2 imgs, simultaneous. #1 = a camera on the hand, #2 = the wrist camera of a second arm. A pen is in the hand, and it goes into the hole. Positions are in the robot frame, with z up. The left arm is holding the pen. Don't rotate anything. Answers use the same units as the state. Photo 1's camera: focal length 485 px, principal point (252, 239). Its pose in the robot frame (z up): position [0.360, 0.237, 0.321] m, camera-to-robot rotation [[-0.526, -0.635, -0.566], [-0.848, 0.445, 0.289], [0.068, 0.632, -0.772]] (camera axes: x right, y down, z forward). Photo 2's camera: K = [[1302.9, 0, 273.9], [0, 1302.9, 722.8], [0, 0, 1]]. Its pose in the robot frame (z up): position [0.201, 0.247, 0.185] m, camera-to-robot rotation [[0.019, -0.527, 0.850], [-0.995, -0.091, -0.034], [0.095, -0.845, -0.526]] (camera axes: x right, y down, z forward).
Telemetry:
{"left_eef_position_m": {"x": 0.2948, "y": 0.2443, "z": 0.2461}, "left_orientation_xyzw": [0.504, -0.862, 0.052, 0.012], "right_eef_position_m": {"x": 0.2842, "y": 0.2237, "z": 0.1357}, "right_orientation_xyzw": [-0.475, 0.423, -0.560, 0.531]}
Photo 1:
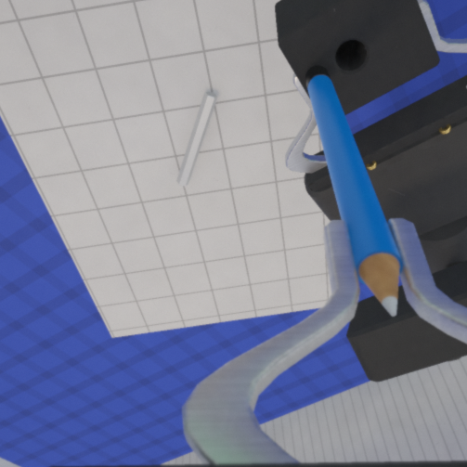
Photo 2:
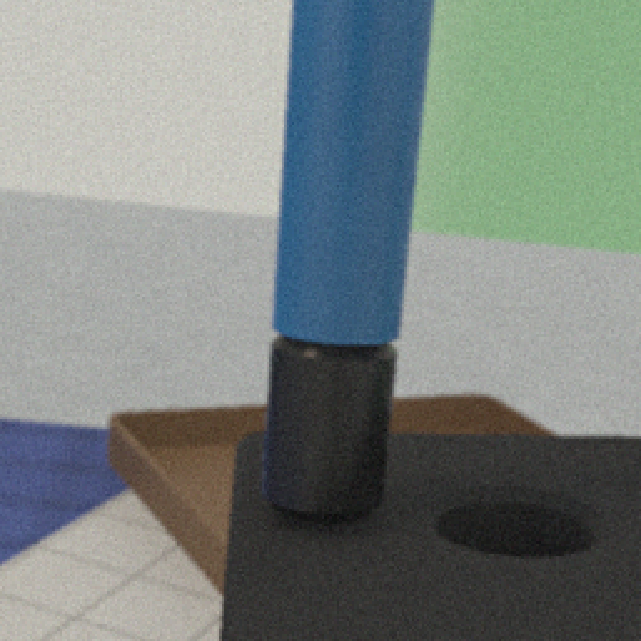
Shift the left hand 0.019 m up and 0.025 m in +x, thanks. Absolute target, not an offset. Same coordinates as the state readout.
{"x": 0.3198, "y": 0.2443, "z": 0.2651}
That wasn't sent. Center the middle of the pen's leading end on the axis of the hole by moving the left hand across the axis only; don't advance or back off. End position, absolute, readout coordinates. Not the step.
{"x": 0.2946, "y": 0.2308, "z": 0.2472}
